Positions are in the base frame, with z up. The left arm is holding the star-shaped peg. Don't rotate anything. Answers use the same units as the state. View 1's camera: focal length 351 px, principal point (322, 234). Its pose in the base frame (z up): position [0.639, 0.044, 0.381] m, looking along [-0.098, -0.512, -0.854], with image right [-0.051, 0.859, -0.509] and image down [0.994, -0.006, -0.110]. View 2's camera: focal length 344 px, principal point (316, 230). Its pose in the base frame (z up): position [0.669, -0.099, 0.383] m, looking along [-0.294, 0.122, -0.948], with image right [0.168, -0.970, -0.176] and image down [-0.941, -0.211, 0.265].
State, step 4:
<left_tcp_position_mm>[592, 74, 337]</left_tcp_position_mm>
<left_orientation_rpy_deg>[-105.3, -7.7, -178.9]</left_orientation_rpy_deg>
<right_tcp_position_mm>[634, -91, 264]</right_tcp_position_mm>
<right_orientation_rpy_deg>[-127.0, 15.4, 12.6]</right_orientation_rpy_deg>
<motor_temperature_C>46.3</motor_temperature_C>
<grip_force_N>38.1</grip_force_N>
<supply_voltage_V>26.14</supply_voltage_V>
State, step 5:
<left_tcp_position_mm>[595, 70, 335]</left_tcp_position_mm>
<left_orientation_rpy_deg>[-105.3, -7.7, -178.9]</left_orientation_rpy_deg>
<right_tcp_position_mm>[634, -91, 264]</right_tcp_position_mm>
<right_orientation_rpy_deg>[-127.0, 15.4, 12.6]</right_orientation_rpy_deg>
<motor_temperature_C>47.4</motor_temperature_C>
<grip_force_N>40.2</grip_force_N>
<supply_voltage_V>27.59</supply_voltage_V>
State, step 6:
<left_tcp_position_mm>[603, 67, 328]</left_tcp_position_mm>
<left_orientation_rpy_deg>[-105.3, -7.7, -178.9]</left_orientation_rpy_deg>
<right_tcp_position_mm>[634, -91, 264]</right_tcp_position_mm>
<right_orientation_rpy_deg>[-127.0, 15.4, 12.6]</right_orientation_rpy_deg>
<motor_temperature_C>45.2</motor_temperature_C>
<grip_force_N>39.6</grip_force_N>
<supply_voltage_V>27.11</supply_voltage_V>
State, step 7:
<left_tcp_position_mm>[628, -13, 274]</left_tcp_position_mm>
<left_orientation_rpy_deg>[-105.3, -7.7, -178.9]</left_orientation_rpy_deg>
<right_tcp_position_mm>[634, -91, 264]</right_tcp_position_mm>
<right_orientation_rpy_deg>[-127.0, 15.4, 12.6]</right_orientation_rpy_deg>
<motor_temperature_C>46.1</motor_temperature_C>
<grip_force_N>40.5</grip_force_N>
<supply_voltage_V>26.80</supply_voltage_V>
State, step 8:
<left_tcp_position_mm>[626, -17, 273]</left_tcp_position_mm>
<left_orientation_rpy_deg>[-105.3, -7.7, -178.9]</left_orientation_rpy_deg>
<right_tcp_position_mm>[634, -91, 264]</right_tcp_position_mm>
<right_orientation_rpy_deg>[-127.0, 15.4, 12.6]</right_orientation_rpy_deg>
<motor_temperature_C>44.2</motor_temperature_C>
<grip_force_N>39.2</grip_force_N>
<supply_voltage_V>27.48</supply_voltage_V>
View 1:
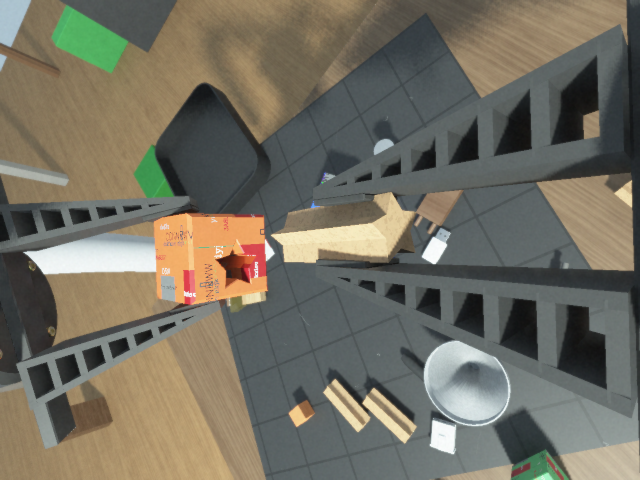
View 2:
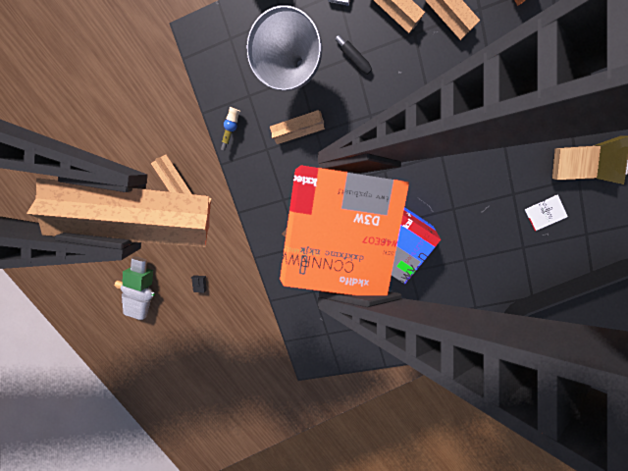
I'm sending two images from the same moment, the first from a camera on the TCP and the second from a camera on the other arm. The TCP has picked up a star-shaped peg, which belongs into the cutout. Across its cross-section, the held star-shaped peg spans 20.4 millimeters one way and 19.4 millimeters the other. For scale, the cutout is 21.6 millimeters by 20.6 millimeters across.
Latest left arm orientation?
[-105.3, -7.7, -178.9]
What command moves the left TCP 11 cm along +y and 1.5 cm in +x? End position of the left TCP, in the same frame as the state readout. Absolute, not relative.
[641, 93, 273]
